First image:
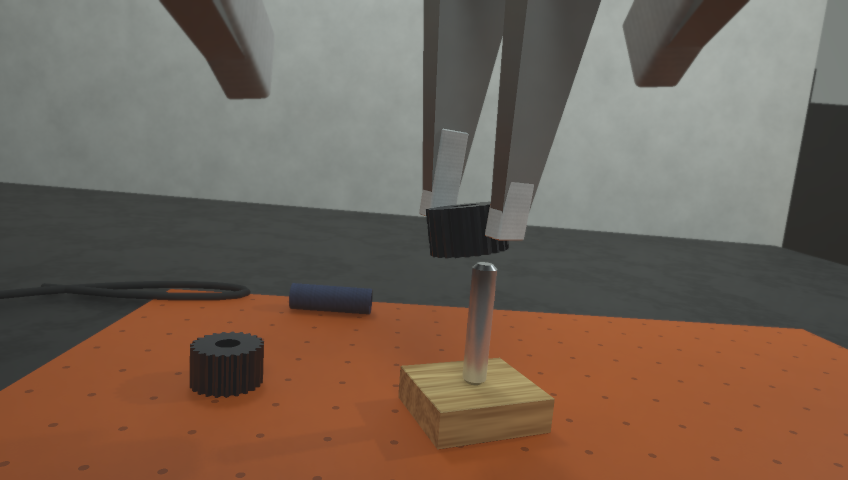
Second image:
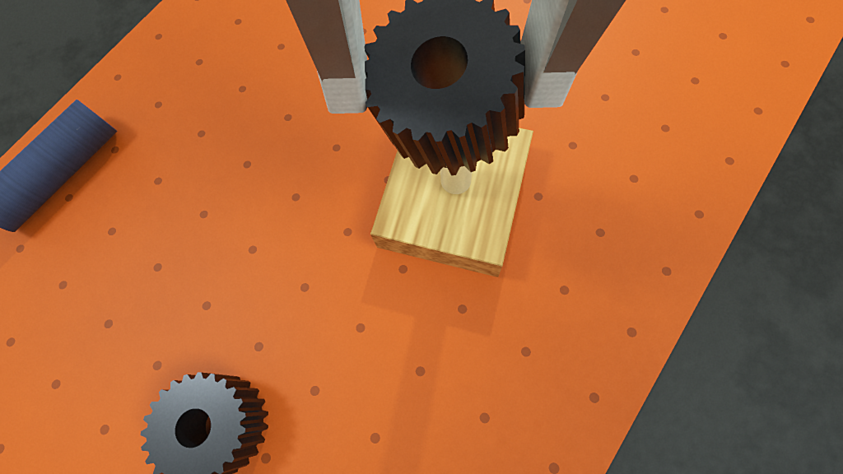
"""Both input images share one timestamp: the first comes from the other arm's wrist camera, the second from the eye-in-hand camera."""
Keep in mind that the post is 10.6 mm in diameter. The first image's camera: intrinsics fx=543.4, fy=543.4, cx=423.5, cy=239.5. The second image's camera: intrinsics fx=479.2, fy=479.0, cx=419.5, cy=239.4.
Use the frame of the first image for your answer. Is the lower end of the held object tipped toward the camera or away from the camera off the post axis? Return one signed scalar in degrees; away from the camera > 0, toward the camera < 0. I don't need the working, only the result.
-2
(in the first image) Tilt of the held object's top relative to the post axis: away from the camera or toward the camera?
Away
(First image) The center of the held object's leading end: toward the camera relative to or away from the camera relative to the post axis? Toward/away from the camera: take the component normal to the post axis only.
Toward
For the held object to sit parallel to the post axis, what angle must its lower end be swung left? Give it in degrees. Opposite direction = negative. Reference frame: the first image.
11
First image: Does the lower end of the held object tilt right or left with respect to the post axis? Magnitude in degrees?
Right, 11°
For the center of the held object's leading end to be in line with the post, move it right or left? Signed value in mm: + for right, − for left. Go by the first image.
7
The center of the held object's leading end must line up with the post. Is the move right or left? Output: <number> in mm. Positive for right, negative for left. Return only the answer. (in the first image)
7
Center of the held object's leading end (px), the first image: [469, 251]
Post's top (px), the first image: [485, 263]
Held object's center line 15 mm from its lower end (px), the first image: [465, 215]
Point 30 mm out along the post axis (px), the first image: [492, 193]
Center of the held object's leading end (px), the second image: [453, 108]
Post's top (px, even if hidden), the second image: [457, 91]
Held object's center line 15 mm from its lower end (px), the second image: [442, 74]
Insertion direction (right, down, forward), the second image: [0.06, 0.31, 0.95]
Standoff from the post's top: 5 mm
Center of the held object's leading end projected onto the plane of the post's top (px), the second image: [453, 121]
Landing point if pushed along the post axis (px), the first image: [468, 264]
